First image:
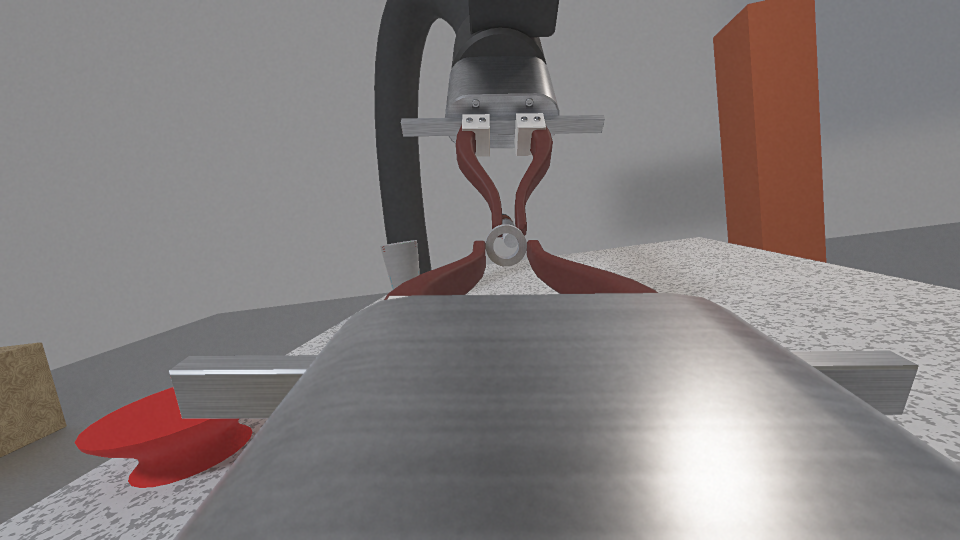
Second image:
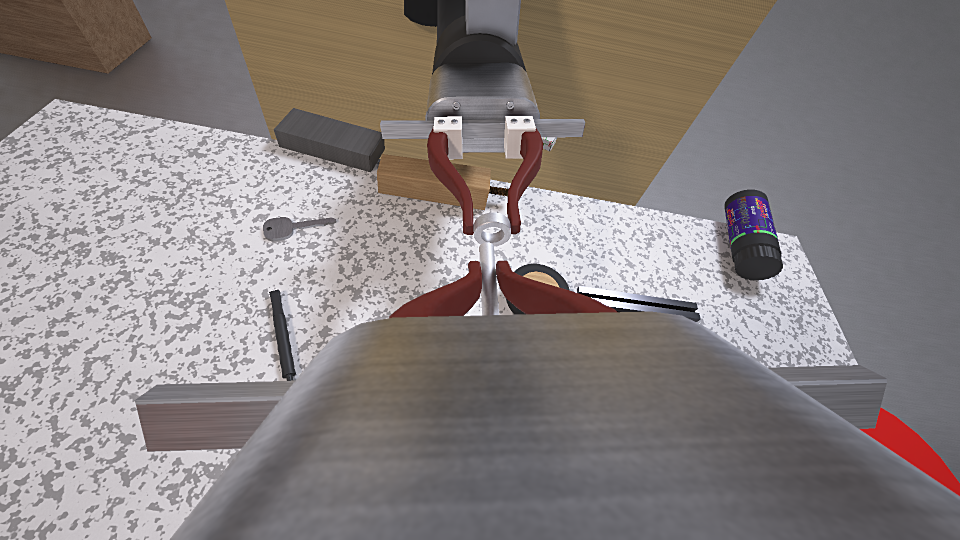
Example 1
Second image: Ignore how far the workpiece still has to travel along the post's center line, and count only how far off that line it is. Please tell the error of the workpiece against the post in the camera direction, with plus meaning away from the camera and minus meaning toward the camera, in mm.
+0.8 mm
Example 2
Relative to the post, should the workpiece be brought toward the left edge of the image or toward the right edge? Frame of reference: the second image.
It should be brought toward the left edge.
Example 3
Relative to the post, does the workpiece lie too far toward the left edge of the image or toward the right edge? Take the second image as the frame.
It lies too far toward the right edge.
